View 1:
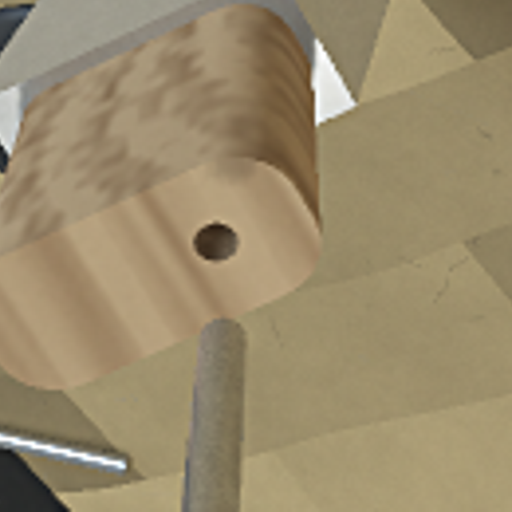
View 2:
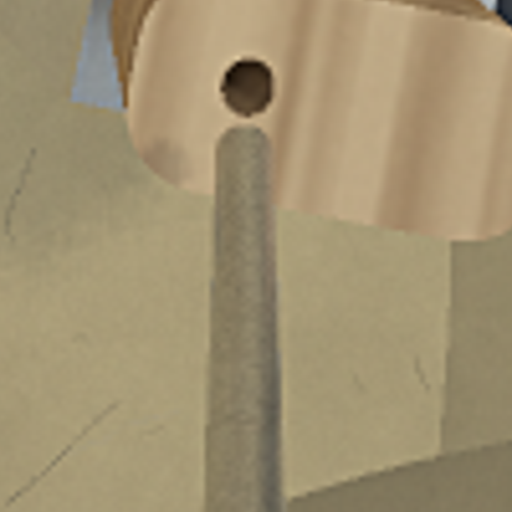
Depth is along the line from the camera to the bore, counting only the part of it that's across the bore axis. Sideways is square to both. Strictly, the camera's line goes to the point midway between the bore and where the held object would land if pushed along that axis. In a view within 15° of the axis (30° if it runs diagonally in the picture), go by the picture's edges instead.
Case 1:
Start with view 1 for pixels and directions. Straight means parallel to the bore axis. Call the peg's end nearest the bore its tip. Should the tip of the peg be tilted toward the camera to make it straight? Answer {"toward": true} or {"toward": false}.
{"toward": true}
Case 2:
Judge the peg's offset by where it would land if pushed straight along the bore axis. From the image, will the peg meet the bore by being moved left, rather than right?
Yes
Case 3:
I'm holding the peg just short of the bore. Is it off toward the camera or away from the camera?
It's off toward the camera.
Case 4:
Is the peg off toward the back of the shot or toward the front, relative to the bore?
Toward the front
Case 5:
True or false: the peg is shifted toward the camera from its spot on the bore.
True
